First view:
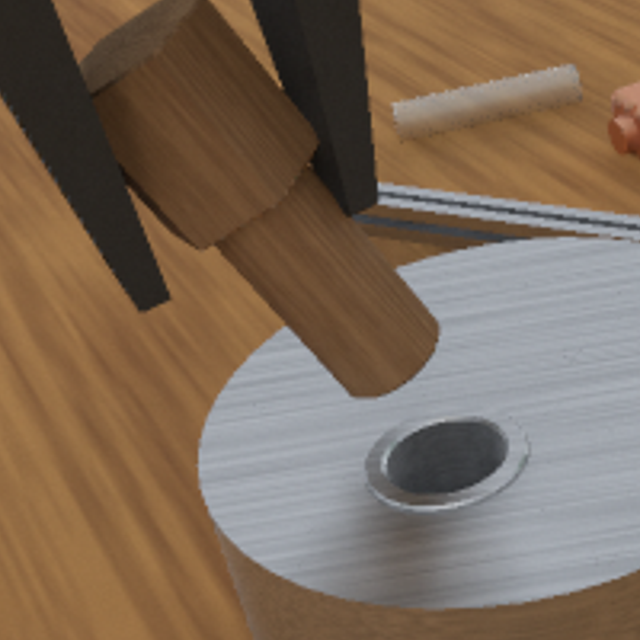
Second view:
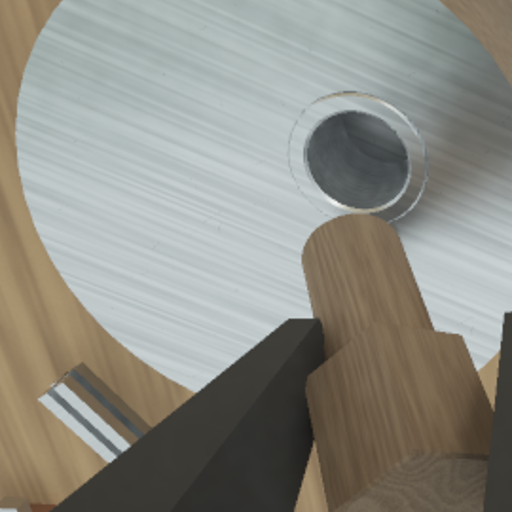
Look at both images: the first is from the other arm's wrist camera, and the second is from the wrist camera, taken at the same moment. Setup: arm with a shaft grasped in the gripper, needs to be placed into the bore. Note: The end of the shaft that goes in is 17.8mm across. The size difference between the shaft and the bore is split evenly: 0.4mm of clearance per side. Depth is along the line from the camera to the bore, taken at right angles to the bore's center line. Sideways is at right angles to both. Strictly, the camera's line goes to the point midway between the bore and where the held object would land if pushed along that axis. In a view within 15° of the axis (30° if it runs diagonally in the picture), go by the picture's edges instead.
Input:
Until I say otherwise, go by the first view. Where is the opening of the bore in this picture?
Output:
(445, 453)
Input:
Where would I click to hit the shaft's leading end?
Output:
(396, 360)
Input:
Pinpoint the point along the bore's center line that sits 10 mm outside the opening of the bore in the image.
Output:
(433, 401)
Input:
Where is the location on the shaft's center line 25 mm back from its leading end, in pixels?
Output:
(296, 245)
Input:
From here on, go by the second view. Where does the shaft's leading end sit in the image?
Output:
(352, 253)
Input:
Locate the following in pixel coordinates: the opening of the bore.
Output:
(357, 163)
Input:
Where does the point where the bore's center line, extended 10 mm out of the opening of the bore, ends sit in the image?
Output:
(343, 183)
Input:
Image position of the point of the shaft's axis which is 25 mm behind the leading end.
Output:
(378, 340)
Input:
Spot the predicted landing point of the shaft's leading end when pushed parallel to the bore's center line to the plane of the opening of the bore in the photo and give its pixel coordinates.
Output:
(366, 228)
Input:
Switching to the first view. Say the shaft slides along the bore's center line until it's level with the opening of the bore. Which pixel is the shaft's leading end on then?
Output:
(409, 415)
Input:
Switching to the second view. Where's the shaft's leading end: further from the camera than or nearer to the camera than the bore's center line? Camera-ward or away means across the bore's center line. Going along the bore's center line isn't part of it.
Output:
Further
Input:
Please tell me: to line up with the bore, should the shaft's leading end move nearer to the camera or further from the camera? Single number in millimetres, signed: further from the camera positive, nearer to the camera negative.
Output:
-11
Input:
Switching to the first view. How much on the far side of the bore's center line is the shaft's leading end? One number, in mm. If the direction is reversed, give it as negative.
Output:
+12
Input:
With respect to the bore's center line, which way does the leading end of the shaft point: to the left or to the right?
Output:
Right
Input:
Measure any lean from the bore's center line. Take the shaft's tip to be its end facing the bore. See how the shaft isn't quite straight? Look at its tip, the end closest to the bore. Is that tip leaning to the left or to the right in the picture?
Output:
Right
